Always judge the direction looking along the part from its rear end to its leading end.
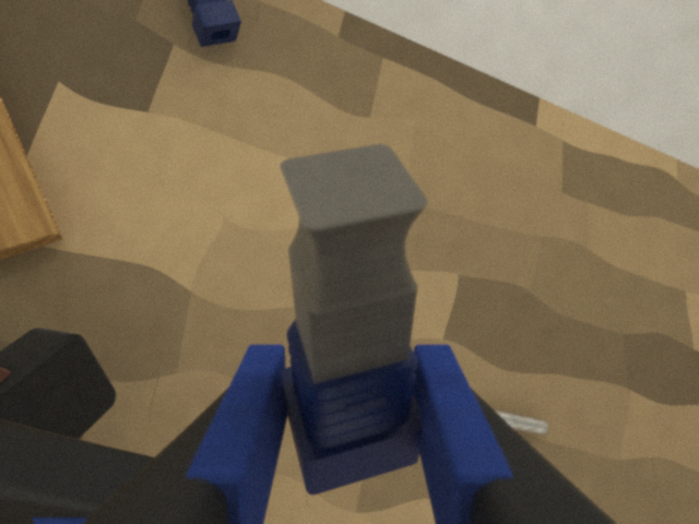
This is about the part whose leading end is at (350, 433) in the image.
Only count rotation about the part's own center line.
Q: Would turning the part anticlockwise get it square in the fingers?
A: No
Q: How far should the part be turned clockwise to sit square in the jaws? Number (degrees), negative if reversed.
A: +17
